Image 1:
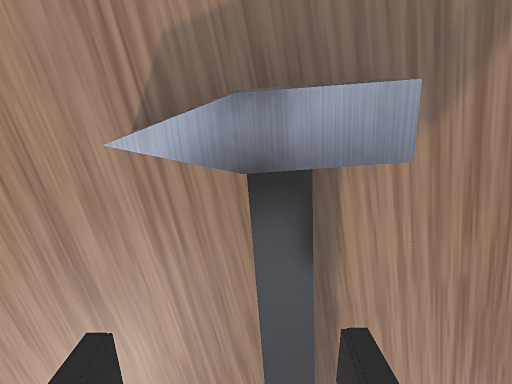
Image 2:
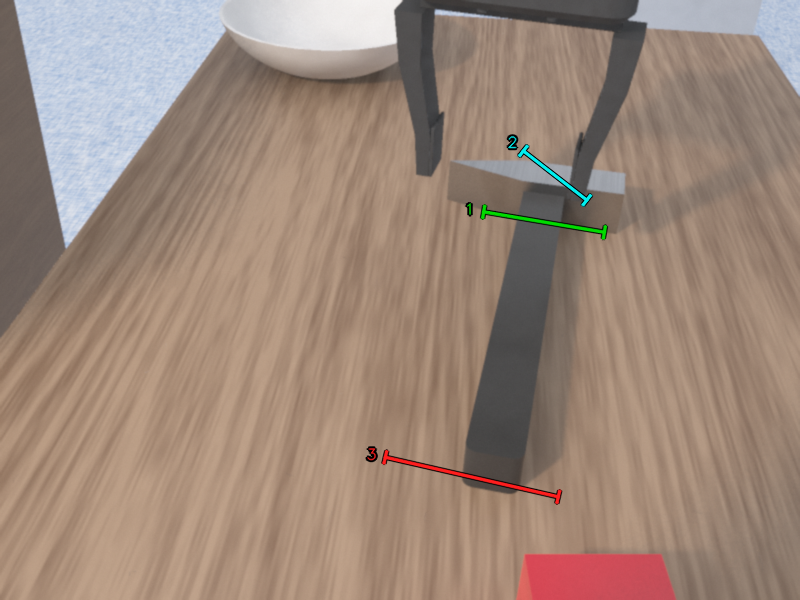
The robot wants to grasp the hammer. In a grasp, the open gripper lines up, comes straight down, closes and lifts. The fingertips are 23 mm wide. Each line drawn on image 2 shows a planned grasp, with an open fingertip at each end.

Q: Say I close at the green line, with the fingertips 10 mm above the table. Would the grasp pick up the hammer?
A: Yes
